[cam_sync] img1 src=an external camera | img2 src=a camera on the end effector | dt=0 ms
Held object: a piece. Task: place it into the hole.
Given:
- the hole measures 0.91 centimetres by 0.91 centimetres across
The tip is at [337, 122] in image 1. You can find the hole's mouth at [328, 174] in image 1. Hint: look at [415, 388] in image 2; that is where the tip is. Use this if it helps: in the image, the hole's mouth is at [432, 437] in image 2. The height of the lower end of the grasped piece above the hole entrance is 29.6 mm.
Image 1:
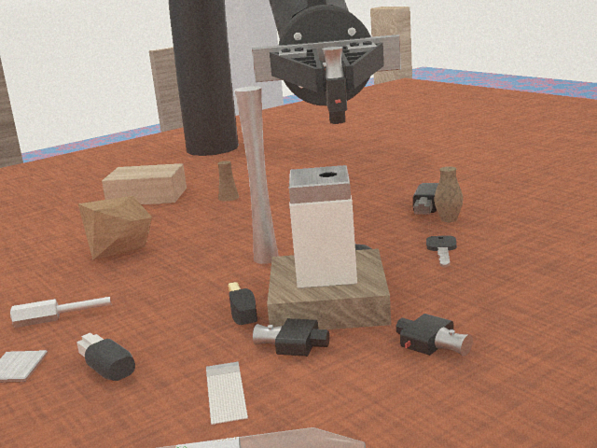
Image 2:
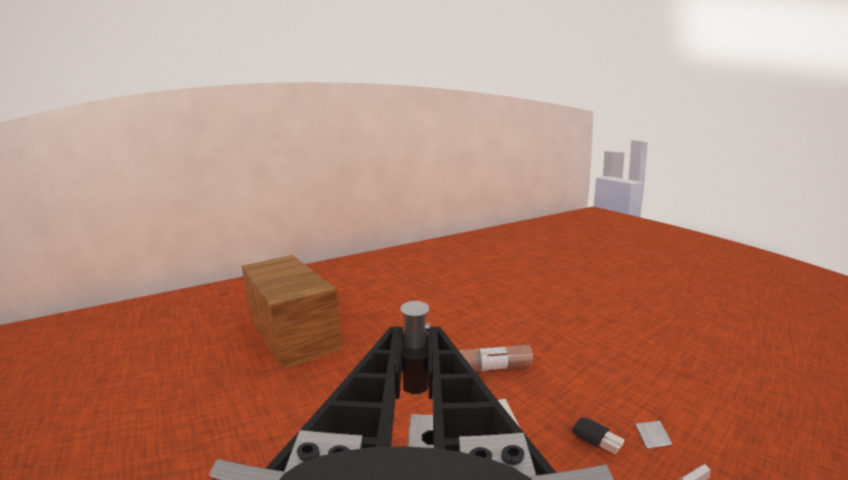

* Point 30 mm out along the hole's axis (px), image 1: [324, 122]
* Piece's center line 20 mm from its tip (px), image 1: [335, 85]
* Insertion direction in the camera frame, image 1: [0.09, 0.94, 0.34]
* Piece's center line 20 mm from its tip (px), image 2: [415, 350]
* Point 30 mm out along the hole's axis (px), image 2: [432, 390]
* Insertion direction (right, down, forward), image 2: [0.00, 0.96, 0.29]
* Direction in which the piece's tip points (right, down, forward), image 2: [0.00, 0.96, 0.29]
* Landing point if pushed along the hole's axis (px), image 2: [416, 434]
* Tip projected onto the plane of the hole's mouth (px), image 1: [341, 174]
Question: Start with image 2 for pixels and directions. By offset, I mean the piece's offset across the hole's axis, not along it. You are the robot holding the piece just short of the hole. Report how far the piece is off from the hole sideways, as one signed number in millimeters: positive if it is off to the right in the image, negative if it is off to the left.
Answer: -7.3 mm
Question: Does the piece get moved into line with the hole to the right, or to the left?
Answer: right
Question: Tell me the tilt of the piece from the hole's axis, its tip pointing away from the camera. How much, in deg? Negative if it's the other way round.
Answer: 0
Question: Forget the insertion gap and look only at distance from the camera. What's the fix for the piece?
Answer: Move it toward the camera.
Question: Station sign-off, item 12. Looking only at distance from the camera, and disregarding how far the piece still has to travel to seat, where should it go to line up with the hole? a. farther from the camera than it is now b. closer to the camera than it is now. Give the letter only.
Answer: b
